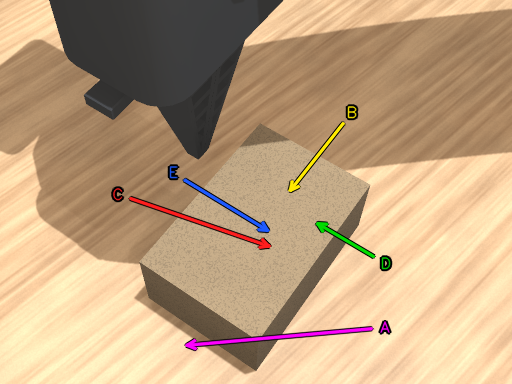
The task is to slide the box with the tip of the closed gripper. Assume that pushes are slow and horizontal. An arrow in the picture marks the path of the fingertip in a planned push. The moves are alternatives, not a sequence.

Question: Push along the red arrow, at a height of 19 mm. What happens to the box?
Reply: It slides along with almost no turn.

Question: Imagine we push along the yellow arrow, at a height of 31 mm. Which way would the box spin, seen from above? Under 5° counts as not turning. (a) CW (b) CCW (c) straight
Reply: c
